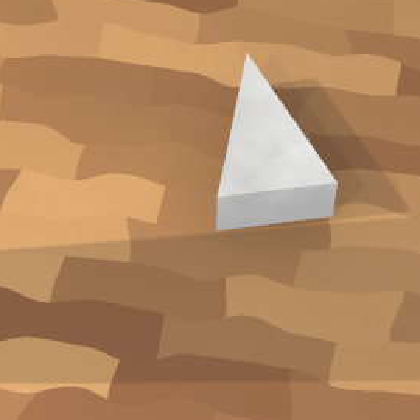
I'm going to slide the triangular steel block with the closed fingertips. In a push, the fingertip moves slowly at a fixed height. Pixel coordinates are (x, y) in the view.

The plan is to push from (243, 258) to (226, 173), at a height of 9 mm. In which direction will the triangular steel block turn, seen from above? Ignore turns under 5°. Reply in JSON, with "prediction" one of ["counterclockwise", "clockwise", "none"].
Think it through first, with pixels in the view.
In the view, it goes mostly up.
The center of mass is at (265, 159). Projected to the push's height, it's at (265, 165).
The push's line passes left of the center of mass.
Pushing up, left of the center of mass, turns it clockwise.
Answer: {"prediction": "clockwise"}
